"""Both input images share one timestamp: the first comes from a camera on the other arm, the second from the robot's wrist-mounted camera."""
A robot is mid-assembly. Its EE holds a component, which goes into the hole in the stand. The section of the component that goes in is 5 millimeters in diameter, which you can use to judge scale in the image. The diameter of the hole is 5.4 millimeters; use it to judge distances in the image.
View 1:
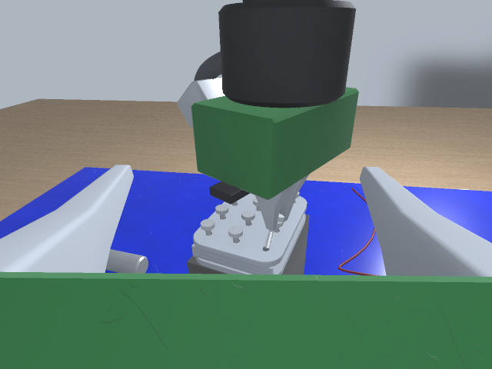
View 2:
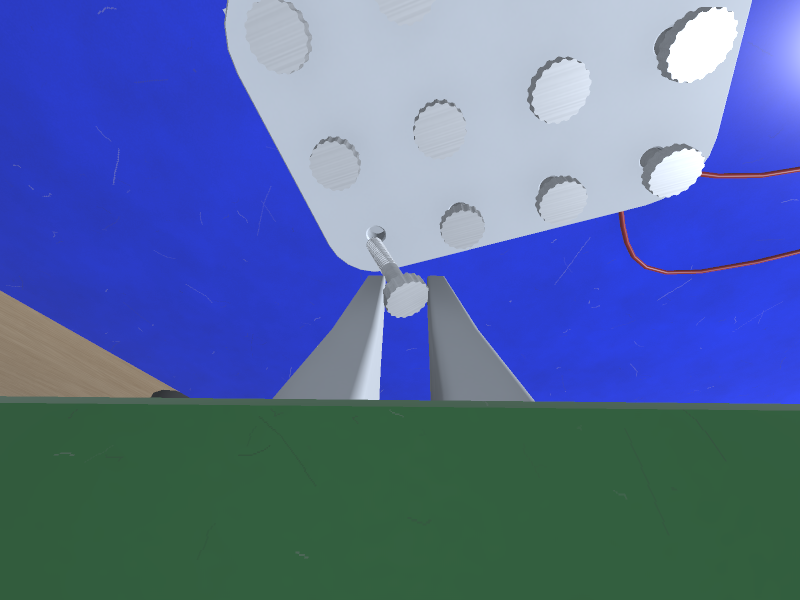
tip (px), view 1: (266, 247)
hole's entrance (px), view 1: (265, 248)
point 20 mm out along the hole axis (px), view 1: (266, 227)
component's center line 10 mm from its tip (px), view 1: (270, 235)
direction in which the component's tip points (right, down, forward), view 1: [-0.27, 0.95, 0.18]
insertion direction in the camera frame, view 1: [0.02, 0.89, 0.46]
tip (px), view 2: (373, 243)
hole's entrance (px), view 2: (376, 234)
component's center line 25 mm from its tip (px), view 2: (404, 294)
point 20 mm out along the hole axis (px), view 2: (370, 273)
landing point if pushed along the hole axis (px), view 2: (374, 239)
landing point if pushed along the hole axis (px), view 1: (266, 249)
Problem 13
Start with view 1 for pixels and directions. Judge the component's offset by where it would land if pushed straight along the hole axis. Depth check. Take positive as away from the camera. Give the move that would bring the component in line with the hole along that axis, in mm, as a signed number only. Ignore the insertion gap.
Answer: +1.4
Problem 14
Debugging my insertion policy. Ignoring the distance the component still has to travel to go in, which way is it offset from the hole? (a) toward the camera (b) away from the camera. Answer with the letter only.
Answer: a
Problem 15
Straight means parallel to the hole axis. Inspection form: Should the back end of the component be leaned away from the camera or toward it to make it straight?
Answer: The back end should be leaned 18° toward the camera.
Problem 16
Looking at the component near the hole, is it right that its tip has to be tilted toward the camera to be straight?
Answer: No
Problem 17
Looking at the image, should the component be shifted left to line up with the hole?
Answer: Yes
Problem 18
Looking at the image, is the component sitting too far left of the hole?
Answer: No
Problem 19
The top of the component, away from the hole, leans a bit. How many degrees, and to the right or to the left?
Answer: 15° to the right
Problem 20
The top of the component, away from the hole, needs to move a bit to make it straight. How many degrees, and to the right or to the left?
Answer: 15° to the left
